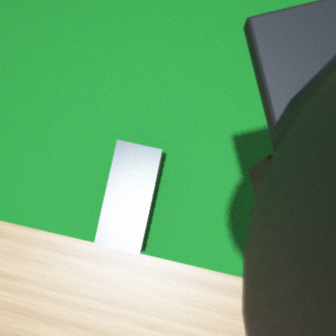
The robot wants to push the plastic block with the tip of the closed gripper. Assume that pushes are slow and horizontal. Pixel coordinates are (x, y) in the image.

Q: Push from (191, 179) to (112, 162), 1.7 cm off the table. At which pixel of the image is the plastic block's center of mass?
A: (130, 197)

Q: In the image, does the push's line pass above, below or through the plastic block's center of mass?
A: Above it

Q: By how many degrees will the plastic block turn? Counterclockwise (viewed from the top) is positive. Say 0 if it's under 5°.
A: 54
